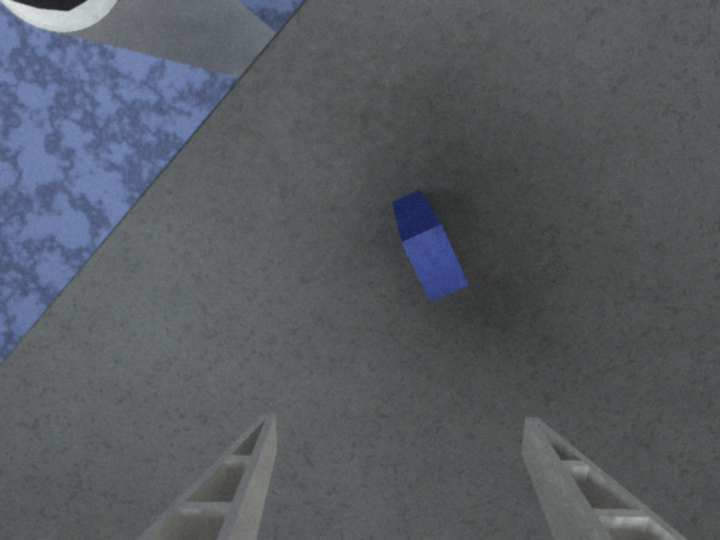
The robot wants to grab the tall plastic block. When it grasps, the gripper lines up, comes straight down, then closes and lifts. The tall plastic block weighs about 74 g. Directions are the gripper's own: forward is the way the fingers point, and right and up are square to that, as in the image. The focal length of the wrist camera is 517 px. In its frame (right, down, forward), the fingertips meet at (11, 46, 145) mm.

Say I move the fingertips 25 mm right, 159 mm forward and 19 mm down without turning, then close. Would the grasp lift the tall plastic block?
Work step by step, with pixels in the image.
Open fingertips: (366, 298) and (484, 299)
Their height above the table: 75 mm
Way in: clear.
Between the pads: nothing. They close 7 mm to the side of it.
Answer: No

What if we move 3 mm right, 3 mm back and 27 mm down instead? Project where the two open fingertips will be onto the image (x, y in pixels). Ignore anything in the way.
(290, 519) and (528, 523)

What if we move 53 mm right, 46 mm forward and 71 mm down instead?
(433, 515) and (604, 518)

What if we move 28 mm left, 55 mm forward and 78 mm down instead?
(239, 512) and (401, 515)

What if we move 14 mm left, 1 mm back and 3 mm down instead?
(227, 443) and (473, 447)
